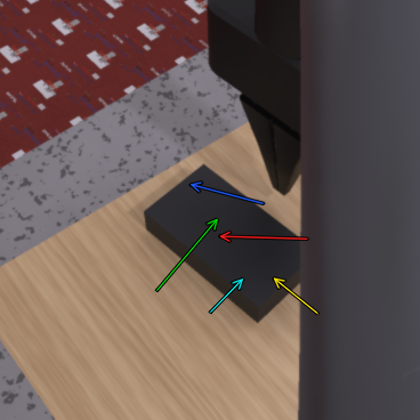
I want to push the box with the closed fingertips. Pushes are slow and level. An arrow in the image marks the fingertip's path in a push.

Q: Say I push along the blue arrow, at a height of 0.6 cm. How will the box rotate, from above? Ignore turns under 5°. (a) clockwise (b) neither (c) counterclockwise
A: c
